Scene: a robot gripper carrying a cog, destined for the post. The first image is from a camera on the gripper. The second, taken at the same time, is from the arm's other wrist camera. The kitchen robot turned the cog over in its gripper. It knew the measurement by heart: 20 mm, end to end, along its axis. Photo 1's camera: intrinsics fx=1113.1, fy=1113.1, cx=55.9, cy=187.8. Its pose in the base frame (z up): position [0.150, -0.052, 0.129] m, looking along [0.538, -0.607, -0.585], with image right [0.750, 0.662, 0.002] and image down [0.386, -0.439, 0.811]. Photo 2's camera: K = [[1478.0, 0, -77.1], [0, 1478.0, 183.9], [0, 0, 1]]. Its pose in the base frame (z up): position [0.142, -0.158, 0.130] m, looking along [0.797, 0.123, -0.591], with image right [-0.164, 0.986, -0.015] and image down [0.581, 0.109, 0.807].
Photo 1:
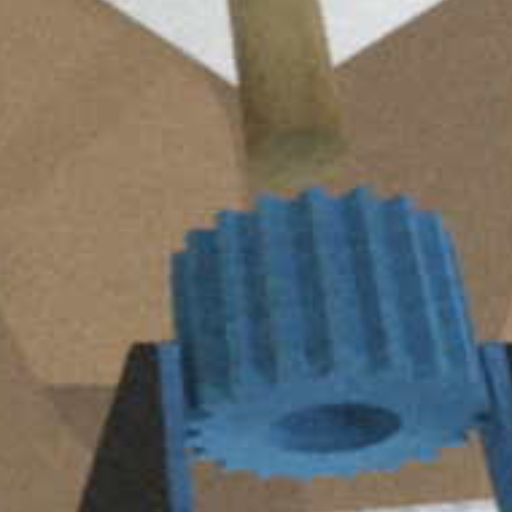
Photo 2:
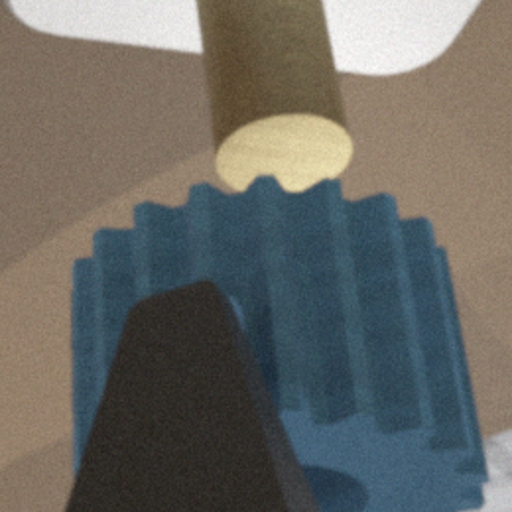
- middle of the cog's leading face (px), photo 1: (307, 262)
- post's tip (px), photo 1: (298, 158)
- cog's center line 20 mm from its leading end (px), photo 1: (332, 428)
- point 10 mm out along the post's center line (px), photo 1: (309, 230)
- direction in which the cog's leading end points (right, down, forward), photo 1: [0.00, -0.83, 0.56]
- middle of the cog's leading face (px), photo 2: (254, 281)
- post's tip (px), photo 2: (283, 156)
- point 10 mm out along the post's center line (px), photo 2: (298, 250)
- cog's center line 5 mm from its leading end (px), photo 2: (259, 332)
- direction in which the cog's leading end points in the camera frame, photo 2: [0.04, -0.82, 0.57]
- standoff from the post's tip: 12 mm
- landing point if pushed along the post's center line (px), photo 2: (239, 173)
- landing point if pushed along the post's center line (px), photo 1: (294, 180)
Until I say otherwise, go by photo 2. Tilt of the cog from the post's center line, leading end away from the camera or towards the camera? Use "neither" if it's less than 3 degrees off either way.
neither
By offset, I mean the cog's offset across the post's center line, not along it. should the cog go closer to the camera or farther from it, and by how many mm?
closer to the camera, 2 mm
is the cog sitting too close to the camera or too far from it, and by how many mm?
too far from the camera, 2 mm
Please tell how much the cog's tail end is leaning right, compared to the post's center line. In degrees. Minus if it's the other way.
-2
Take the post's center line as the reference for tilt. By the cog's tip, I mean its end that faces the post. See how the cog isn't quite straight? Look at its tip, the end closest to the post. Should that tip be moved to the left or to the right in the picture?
Left
